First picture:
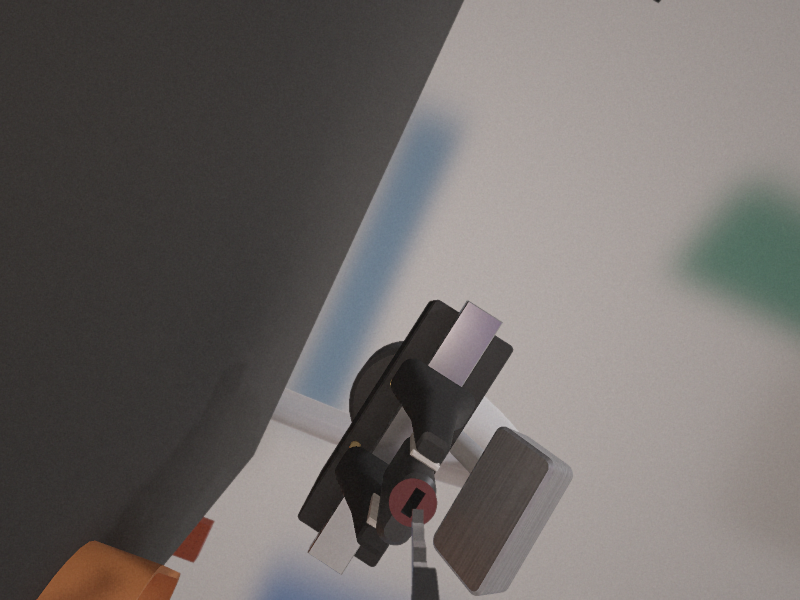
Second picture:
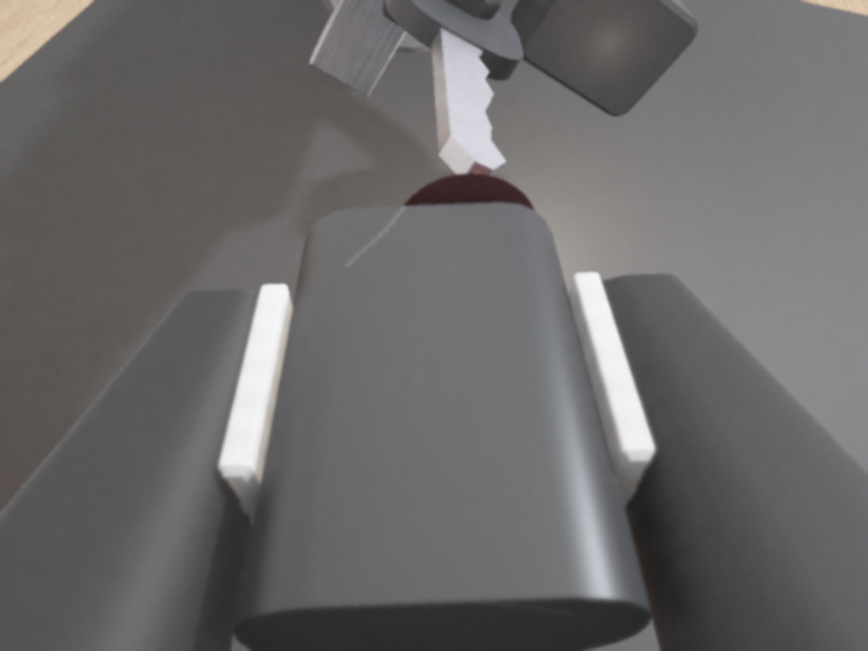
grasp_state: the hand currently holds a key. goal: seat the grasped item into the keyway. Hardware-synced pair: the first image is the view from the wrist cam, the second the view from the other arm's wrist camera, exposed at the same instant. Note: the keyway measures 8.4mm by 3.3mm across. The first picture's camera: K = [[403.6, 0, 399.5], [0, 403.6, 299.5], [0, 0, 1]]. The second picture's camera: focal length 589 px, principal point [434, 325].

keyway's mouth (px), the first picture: [413, 502]
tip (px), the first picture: [417, 515]
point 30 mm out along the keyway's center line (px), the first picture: [414, 572]
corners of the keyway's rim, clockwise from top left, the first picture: [416, 487], [425, 493], [410, 518], [400, 511]
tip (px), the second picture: [477, 174]
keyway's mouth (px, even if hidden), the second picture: [465, 235]
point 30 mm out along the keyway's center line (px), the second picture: [450, 89]
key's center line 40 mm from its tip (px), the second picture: [456, 27]
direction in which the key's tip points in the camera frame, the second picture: [0.03, 0.74, -0.67]
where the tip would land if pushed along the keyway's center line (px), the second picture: [486, 235]
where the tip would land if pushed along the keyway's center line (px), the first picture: [416, 496]
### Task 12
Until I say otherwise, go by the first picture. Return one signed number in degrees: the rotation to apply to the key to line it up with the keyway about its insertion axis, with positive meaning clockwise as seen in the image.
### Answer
29
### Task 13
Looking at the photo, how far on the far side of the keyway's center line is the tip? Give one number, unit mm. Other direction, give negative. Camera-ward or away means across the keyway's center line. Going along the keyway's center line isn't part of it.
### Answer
-1.7
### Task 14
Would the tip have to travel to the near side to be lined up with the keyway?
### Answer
no
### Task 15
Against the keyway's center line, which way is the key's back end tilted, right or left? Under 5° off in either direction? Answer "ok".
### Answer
ok
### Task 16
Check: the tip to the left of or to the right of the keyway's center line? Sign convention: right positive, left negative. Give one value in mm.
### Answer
1.0
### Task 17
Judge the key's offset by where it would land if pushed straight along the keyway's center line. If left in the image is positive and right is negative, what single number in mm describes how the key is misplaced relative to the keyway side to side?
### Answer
-1.0 mm
